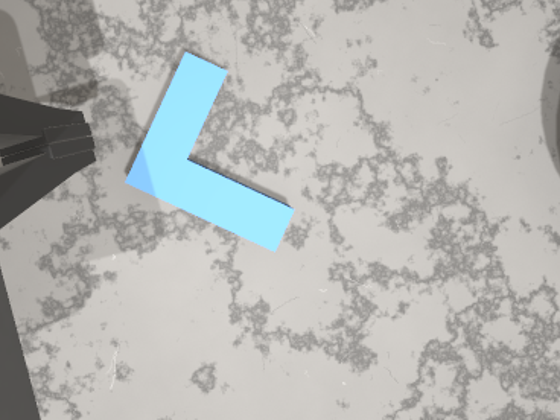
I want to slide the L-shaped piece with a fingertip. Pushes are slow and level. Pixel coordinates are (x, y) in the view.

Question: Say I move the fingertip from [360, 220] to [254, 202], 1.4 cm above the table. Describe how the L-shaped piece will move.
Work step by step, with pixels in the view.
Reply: In the view, it goes mostly left.
The center of mass is at [200, 161].
The push's line passes below the center of mass.
Pushing left, below the center of mass, turns it clockwise.
Answer: It slides, and turns clockwise by about 15° (seen from above).
